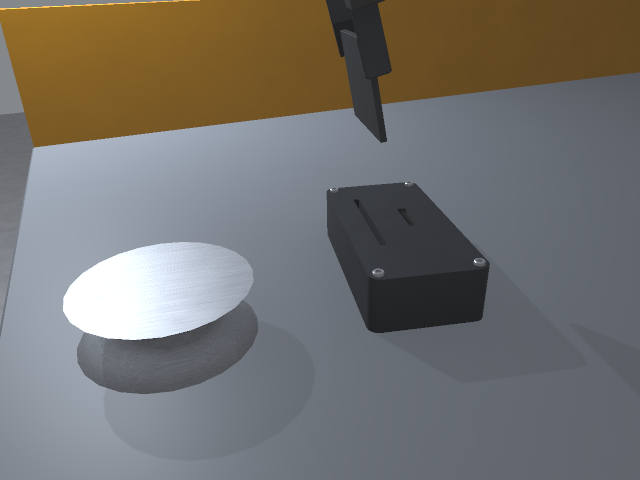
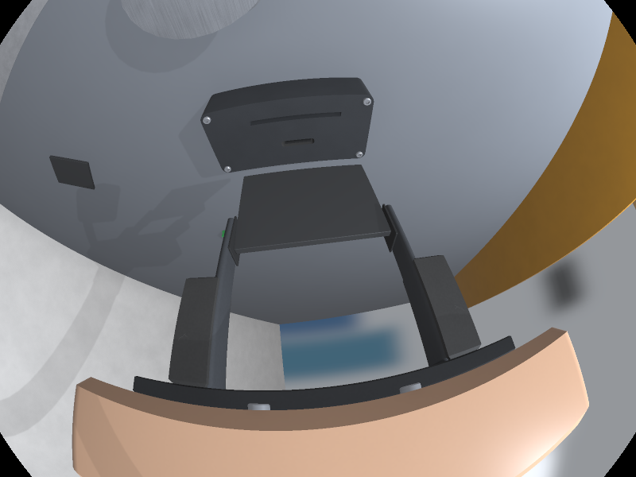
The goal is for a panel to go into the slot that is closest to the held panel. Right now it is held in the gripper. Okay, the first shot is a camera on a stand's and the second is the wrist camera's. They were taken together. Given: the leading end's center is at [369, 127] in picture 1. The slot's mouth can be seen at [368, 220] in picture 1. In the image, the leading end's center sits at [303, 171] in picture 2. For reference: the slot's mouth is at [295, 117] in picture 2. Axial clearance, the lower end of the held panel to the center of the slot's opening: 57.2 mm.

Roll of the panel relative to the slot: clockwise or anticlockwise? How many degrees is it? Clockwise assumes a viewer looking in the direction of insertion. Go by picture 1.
clockwise, 1°

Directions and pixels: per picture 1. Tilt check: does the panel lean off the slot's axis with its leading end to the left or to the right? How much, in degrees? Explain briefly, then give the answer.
Leading end at [369, 127]
50 mm back along its center line: [354, 35]
If it were straight, that would be at [371, 33]
The difference has a component of 17.0 px to the left
At about 1.91 px/mm, that's 17.0 / 1.91 = 8.9 mm
Its back end leans asin(8.9 / 50) = 10° that way, so its leading end points to the right
=> right, 10°
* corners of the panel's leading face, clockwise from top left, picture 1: [354, 115], [360, 113], [387, 141], [380, 143]
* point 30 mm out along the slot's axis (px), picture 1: [369, 173]
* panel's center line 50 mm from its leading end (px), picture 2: [314, 241]
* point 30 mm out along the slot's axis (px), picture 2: [297, 141]
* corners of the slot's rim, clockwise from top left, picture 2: [249, 121], [341, 112], [341, 116], [250, 125]
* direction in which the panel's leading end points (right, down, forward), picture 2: [-0.13, -0.79, 0.60]
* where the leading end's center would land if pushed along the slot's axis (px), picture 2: [297, 116]
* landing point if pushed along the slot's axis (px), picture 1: [367, 219]
